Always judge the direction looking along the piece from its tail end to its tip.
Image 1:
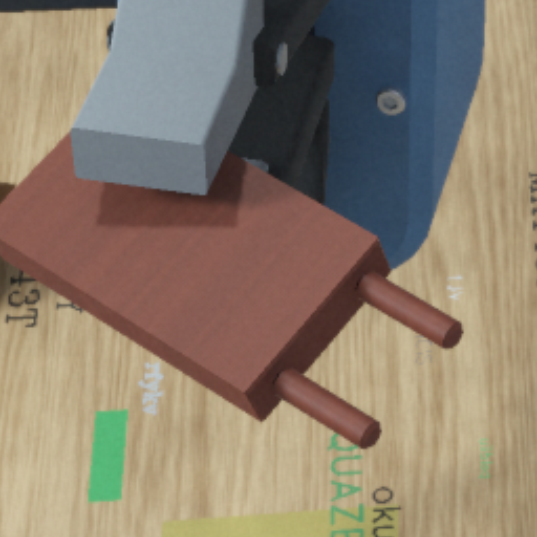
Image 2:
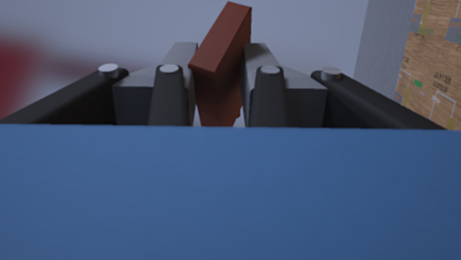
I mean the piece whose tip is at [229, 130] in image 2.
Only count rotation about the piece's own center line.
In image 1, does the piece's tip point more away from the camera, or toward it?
toward
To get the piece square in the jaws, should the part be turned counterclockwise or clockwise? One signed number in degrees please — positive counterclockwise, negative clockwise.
24
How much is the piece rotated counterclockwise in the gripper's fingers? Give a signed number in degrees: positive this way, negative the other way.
-24
